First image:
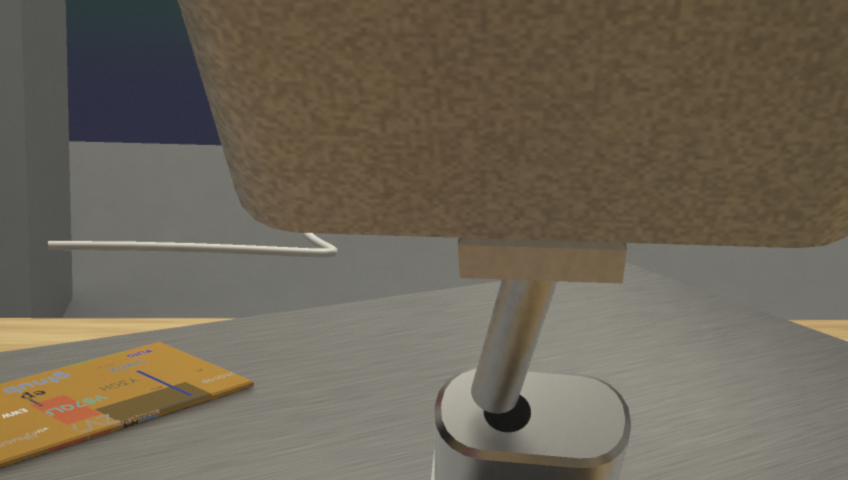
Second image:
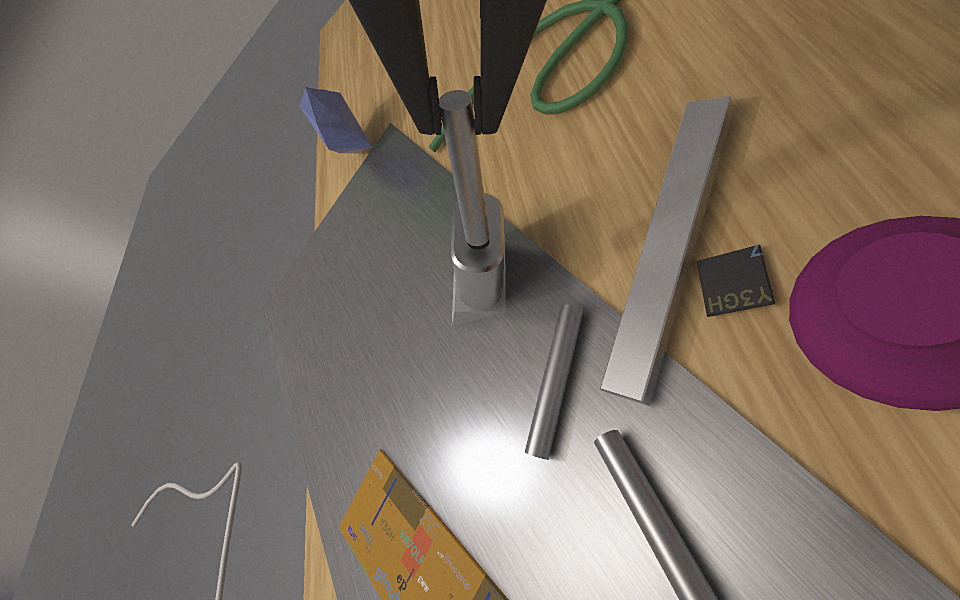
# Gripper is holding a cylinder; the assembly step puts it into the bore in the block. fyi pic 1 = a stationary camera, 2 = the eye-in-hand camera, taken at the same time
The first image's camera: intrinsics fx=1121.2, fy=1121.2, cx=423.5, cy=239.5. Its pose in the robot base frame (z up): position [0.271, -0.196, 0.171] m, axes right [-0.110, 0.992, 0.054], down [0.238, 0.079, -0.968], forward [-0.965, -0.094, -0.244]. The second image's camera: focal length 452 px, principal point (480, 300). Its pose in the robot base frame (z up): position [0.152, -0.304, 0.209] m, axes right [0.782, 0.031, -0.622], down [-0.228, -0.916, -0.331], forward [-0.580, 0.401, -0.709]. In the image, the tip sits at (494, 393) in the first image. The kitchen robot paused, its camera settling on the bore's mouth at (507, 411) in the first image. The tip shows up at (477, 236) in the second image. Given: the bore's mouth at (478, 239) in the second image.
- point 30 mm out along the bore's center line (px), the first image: (514, 333)
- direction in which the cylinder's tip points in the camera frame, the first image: [-0.13, 0.67, 0.73]
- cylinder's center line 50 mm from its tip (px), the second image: (461, 140)
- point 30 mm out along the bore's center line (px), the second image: (475, 197)
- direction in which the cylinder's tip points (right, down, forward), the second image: [0.10, 0.53, 0.84]
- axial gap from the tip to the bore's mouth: 7.0 mm
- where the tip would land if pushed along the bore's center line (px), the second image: (478, 245)
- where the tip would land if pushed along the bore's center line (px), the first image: (493, 410)

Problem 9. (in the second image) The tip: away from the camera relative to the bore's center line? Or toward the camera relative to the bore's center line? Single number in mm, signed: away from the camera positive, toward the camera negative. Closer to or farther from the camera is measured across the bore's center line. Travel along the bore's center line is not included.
-3.0

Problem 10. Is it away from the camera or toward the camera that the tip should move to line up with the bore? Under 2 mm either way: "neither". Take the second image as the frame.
away

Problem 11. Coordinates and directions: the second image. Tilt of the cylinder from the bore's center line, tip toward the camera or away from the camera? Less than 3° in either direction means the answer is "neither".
toward

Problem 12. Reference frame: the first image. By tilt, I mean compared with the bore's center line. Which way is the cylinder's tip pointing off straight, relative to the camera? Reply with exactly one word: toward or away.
toward
